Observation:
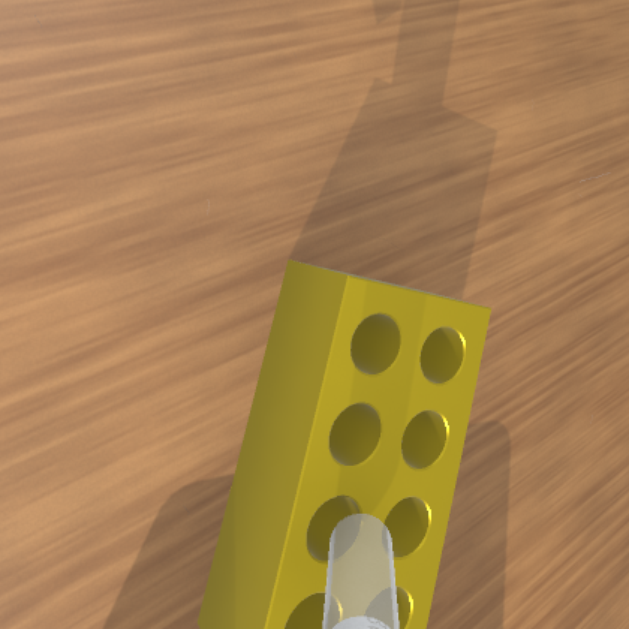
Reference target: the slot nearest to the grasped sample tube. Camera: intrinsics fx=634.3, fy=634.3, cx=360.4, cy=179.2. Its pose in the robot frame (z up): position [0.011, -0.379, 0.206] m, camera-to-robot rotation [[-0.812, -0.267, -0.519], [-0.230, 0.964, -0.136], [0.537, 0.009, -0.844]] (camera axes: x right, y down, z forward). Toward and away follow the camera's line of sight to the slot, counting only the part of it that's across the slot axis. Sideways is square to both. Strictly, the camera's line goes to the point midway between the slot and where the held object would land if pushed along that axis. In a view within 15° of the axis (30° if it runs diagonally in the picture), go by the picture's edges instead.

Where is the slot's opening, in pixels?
(335, 529)
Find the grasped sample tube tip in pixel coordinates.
(360, 542)
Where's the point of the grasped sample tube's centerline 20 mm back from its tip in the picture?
(360, 585)
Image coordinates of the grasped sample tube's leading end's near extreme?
(344, 520)
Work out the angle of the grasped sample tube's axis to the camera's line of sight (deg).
30°
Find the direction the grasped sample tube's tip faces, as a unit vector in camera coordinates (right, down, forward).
[0.00, 0.00, 1.00]
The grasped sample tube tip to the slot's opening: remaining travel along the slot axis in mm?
6.9 mm
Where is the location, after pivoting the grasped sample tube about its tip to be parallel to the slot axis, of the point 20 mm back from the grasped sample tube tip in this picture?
(400, 579)
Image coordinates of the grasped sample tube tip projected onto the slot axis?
(347, 540)
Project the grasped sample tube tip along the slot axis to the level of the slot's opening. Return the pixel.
(348, 531)
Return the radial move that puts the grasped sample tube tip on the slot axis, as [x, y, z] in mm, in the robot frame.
[5.1, -0.7, 0.0]
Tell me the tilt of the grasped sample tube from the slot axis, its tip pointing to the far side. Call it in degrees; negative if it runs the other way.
24
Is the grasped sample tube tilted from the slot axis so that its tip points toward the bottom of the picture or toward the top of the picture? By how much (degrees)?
Up, 23°
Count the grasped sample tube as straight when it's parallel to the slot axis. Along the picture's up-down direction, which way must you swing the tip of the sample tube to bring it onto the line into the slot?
Downward
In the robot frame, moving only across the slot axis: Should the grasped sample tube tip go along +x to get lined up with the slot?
Yes
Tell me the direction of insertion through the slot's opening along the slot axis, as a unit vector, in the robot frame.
[0.00, 0.00, -1.00]
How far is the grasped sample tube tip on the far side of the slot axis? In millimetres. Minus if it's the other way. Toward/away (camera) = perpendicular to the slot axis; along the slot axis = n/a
4.7
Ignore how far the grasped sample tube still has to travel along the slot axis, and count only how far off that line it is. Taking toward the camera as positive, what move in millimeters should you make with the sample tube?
4.7 mm
